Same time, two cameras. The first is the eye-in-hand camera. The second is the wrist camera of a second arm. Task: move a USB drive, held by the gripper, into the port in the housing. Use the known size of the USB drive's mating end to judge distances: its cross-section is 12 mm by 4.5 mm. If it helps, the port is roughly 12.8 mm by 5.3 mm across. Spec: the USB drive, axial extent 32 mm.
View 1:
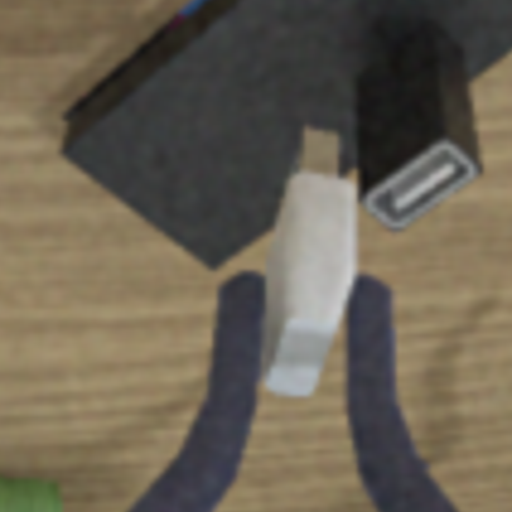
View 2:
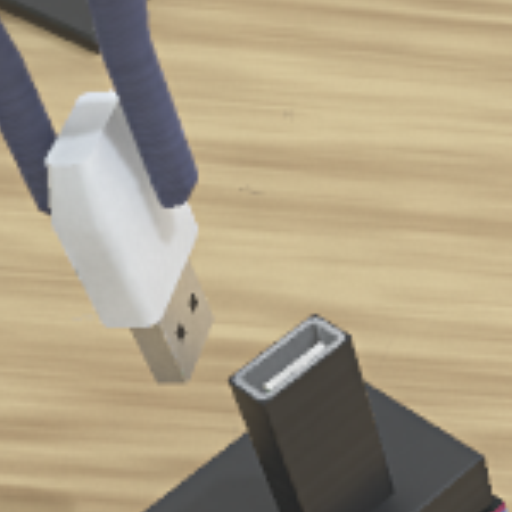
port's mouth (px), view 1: x=420, y=186
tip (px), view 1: x=311, y=166
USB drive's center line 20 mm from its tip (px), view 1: x=305, y=277
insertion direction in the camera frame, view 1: [0.10, -0.53, 0.85]
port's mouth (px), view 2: x=289, y=358
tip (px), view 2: x=186, y=351
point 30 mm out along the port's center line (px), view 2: x=217, y=143
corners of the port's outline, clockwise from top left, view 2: x=239, y=378, x=313, y=321, x=339, y=337, x=264, y=395
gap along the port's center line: 0 mm
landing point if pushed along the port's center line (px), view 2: x=187, y=353
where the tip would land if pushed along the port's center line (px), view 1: x=311, y=164
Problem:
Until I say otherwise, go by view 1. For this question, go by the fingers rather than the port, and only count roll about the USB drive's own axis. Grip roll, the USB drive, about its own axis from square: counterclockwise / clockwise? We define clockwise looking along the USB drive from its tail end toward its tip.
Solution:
clockwise
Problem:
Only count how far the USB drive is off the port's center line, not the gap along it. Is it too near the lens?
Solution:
Yes
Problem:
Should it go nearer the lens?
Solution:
No
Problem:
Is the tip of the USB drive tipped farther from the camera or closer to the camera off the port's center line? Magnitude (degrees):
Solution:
2° closer
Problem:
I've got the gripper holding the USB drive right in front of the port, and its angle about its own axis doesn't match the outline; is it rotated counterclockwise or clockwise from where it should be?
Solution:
It's rotated 34° counterclockwise from where it should be.
